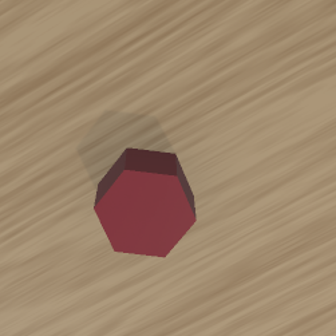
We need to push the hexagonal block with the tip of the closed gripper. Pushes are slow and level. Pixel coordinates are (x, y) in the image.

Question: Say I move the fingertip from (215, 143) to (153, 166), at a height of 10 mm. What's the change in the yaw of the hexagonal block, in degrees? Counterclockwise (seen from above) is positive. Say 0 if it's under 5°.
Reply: 33

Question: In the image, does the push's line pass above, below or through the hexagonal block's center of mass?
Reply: Above it

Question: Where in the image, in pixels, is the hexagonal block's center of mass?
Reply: (145, 201)

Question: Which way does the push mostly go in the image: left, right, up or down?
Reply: left
